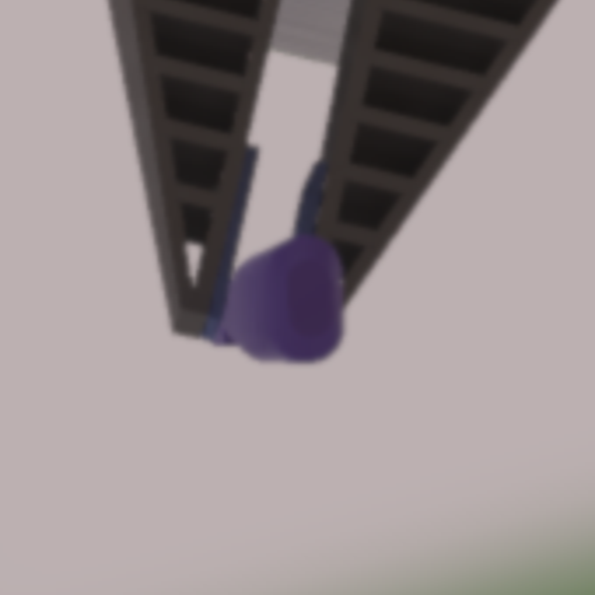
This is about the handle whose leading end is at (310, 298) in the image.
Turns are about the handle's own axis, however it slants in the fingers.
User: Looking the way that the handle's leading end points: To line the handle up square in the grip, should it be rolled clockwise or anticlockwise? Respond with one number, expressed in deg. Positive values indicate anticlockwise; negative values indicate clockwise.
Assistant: +17
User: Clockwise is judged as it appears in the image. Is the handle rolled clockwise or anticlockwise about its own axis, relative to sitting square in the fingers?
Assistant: anticlockwise
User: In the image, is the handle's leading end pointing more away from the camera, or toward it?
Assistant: toward
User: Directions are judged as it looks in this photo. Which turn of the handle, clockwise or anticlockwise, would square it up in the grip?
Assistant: clockwise
